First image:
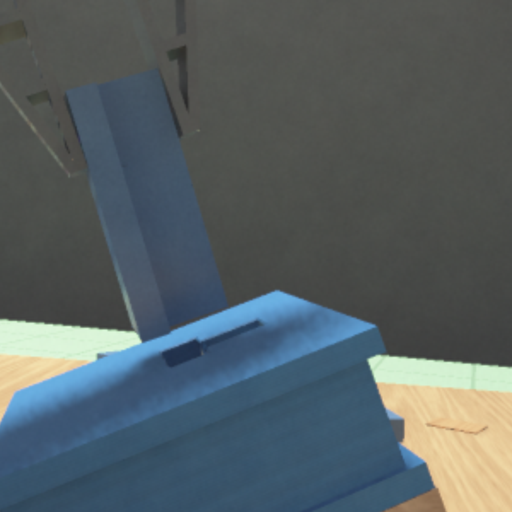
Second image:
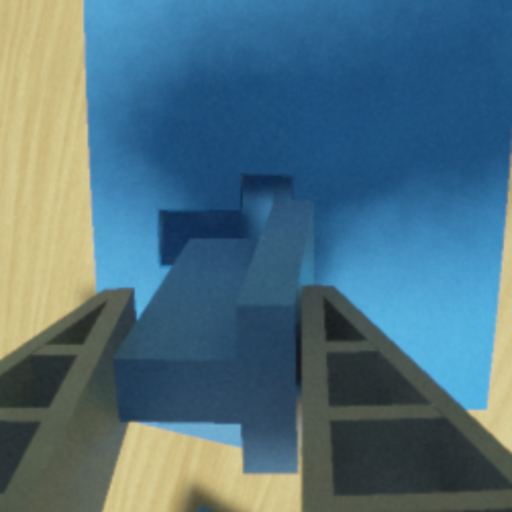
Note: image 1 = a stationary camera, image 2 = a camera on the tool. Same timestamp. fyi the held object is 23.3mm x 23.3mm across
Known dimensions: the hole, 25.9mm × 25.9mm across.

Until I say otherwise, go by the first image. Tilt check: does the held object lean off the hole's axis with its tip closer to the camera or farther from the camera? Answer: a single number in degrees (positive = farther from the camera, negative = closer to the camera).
4
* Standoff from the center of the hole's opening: 8 mm
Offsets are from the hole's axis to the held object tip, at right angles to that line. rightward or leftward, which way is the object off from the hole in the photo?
leftward
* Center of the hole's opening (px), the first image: (213, 339)
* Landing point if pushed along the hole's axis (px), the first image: (191, 347)
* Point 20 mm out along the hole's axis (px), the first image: (186, 264)
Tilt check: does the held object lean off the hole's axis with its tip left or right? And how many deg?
Left, 3°
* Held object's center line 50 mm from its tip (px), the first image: (123, 126)
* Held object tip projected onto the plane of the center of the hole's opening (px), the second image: (254, 247)
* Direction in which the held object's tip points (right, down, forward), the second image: [0.03, -0.28, 0.96]
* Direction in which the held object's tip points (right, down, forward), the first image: [0.28, 0.96, 0.05]
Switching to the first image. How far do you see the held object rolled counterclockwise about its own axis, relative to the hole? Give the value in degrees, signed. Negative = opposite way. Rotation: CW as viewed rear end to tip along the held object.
2
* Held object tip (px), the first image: (181, 318)
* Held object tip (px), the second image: (252, 261)
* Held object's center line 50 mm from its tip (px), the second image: (216, 359)
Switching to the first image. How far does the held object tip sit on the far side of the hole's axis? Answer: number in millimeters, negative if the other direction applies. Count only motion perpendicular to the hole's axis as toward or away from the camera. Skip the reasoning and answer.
1
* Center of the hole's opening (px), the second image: (225, 239)
